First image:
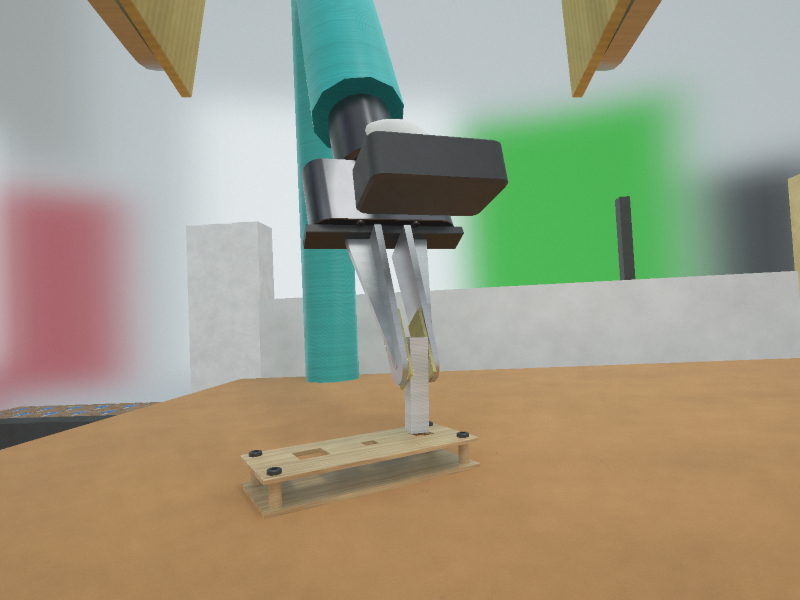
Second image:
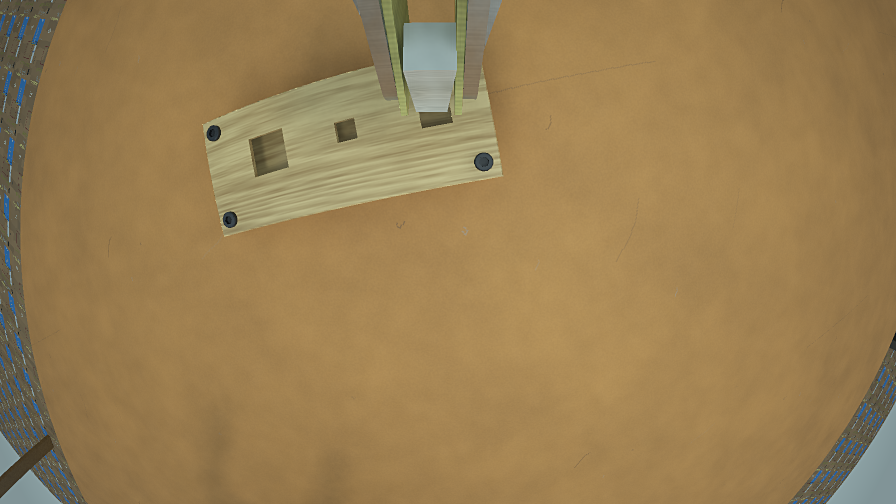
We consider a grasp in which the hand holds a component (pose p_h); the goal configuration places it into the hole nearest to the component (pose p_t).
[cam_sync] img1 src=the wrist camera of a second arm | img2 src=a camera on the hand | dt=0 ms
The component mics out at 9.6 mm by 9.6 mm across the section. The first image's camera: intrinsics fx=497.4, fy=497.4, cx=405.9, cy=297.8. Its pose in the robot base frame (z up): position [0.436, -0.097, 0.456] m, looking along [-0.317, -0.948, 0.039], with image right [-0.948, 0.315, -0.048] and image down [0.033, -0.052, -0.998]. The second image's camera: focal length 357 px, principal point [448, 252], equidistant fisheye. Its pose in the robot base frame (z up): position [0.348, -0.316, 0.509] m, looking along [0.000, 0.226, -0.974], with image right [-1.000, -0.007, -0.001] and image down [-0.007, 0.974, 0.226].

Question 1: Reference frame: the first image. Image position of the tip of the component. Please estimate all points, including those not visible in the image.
[416, 431]
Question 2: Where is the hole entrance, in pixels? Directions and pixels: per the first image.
[421, 433]
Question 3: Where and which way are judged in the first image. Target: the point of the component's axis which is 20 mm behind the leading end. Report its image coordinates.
[416, 391]
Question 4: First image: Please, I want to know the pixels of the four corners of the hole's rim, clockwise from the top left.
[408, 433], [424, 430], [435, 433], [418, 436]
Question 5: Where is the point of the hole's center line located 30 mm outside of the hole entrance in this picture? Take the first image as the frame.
[418, 373]
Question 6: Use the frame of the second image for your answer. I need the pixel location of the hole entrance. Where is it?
[434, 110]
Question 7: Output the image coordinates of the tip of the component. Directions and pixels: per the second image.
[431, 96]
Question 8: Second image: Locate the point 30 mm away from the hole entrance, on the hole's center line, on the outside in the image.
[429, 88]
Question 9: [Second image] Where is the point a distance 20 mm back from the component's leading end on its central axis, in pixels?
[431, 81]
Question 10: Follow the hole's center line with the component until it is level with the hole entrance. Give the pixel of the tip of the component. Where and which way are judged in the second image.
[431, 97]
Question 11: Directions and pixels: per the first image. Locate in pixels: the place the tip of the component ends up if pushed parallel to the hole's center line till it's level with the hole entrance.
[416, 431]
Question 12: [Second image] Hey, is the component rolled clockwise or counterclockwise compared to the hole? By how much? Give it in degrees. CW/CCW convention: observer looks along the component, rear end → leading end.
11° clockwise
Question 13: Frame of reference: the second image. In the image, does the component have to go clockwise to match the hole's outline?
No.
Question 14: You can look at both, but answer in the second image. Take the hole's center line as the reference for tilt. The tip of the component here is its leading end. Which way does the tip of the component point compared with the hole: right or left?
Left
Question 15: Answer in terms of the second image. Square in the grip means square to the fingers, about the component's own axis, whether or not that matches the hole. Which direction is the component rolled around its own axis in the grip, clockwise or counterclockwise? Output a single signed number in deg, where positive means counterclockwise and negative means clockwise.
0
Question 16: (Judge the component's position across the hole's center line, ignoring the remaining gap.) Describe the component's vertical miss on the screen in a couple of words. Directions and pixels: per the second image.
Too far up
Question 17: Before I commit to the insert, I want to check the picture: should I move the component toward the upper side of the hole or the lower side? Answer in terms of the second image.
Move it toward the lower side in the picture.
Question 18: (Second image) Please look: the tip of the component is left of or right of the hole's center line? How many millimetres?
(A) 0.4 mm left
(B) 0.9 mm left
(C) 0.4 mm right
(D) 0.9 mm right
B
